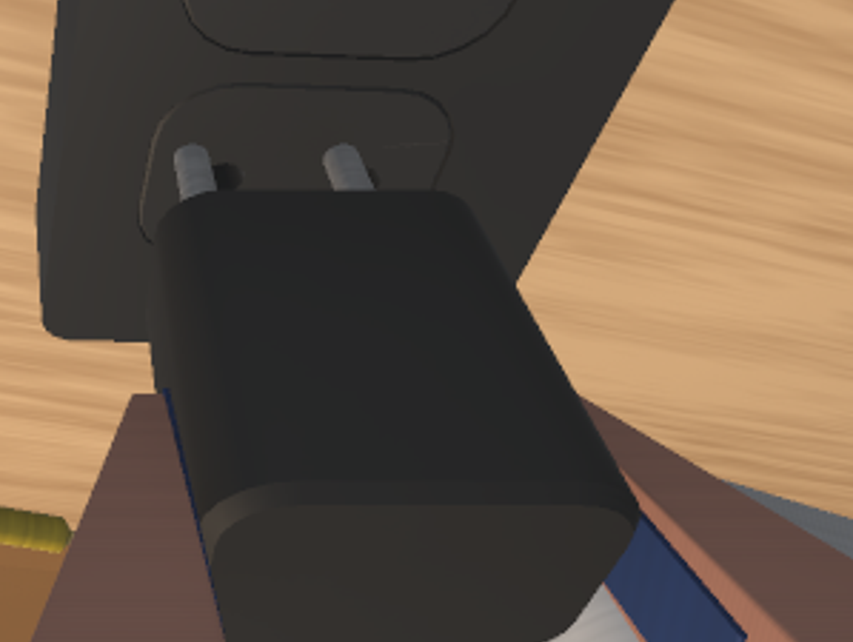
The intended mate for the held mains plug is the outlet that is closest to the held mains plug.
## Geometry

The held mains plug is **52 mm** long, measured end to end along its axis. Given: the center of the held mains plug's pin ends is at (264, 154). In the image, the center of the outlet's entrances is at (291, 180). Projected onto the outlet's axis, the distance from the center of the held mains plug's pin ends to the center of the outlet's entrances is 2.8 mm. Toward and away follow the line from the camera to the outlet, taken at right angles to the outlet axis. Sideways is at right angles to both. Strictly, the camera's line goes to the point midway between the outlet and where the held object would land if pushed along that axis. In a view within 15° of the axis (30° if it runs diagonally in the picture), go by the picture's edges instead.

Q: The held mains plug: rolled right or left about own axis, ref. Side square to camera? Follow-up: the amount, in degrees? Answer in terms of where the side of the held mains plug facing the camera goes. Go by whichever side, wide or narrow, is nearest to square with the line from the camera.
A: 21 degrees right
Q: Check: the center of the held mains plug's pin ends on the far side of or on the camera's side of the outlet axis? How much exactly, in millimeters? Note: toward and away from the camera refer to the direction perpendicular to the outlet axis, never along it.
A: 8.9 mm to the camera's side
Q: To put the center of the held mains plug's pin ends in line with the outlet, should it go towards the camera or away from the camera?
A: away
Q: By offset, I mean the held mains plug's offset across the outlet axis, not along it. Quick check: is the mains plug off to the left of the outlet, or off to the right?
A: It's off to the left.
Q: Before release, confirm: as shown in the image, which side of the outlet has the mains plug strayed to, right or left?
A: Left
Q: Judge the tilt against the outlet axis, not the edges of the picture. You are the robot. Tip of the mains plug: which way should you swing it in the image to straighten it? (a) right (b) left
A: b
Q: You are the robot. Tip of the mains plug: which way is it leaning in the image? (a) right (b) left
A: a
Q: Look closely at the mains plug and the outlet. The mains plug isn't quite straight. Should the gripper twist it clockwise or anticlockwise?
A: clockwise
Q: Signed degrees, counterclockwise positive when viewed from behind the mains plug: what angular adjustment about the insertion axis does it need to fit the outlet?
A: -4
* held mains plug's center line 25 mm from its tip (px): (315, 313)
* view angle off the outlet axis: 47 degrees
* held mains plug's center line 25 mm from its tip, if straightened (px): (324, 315)
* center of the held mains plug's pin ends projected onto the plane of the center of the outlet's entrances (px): (259, 140)
